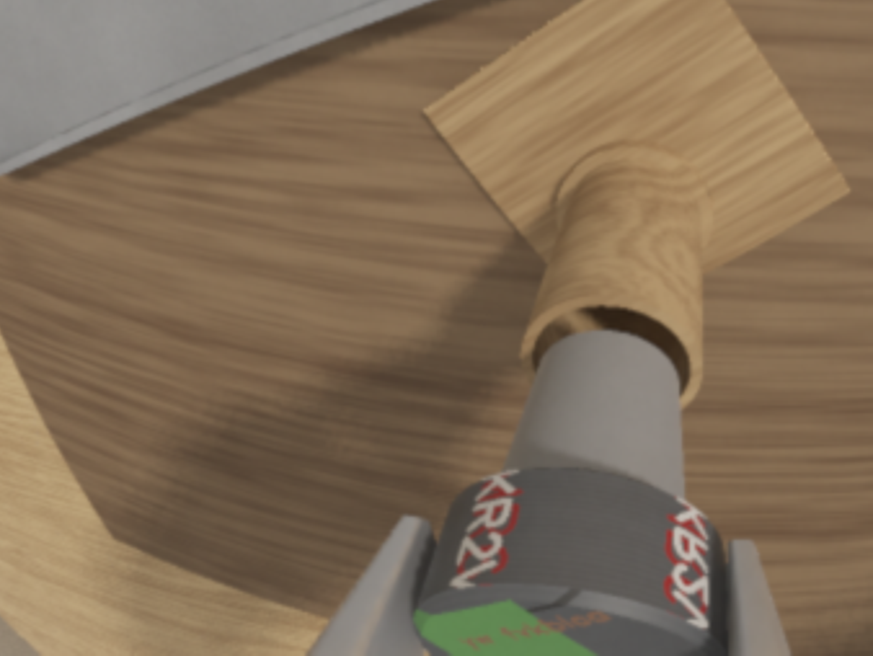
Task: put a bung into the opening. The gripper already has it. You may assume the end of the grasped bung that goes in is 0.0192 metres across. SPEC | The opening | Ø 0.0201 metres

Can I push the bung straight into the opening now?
Yes. It's lined up and straight, so slide it straight in.
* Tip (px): (608, 384)
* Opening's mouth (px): (610, 367)
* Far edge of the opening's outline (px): (602, 421)
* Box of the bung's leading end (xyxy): [538, 331, 678, 430]
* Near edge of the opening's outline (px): (620, 306)
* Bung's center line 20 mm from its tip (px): (589, 510)
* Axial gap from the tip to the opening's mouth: 3.3 mm
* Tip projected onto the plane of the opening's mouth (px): (610, 366)
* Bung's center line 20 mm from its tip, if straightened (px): (589, 509)
